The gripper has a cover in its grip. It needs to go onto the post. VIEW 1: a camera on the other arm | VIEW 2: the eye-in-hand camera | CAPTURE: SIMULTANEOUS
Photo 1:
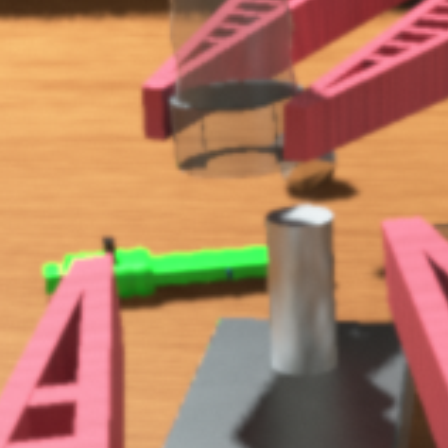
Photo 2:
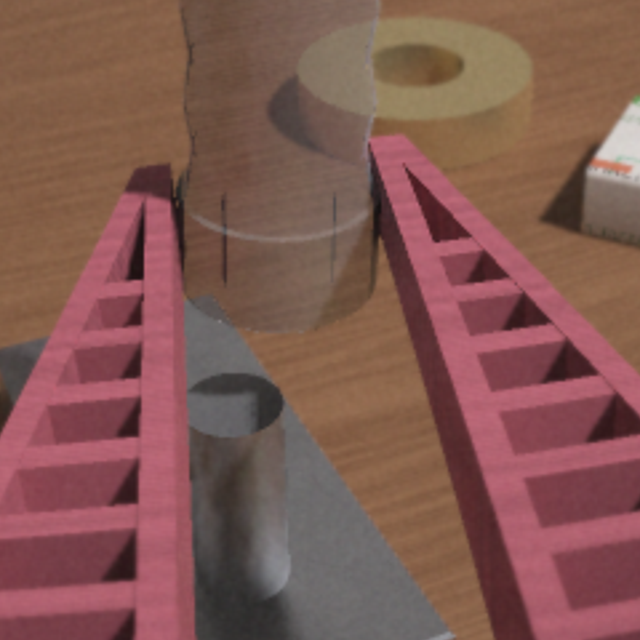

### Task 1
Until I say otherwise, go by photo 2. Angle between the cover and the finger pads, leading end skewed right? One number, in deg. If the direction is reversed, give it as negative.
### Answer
-5
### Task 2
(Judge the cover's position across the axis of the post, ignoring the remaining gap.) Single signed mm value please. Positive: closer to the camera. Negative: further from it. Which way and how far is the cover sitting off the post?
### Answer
-9
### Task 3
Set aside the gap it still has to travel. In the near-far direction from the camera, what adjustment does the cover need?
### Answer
Move it nearer the camera.
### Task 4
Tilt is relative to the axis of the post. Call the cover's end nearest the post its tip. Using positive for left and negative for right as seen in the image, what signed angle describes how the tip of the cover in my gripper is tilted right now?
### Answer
3°
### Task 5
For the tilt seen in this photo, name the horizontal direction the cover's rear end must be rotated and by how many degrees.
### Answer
Left, 3°
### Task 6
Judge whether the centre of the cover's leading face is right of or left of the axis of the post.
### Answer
right
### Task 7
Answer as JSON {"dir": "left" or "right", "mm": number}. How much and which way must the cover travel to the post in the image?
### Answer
{"dir": "left", "mm": 6}
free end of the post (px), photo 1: [298, 215]
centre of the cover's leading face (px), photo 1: [242, 161]
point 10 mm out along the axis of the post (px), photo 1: [297, 162]
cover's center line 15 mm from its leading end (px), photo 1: [235, 77]
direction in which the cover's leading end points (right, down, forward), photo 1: [0.10, 0.97, 0.23]
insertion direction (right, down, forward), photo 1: [0.07, 0.96, 0.26]
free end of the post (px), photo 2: [232, 404]
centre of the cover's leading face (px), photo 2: [278, 275]
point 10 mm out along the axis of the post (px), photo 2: [227, 335]
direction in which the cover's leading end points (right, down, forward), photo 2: [0.04, 0.90, 0.43]
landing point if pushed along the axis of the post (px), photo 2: [281, 356]
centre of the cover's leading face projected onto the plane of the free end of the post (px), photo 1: [244, 225]
